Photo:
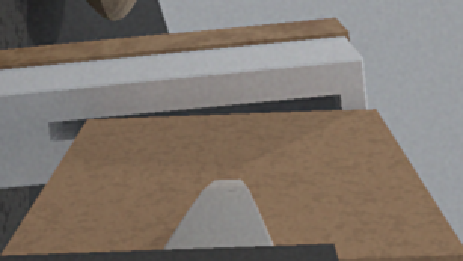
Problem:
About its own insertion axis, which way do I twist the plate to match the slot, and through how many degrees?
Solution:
Counterclockwise, through 3 degrees.

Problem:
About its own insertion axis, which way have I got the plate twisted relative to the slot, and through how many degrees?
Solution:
Clockwise, through 3 degrees.

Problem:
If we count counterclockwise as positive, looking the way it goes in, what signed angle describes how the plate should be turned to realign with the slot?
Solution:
3°

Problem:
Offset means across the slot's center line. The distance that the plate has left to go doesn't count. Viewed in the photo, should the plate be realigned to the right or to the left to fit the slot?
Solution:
Left

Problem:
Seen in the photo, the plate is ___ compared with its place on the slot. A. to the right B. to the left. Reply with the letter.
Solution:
A

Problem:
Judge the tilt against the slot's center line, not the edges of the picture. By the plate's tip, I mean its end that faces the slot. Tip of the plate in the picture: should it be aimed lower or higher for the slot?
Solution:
lower

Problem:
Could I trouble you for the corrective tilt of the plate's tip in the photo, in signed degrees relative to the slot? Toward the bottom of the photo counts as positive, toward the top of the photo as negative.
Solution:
+2°

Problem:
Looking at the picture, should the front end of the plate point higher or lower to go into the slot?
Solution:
lower
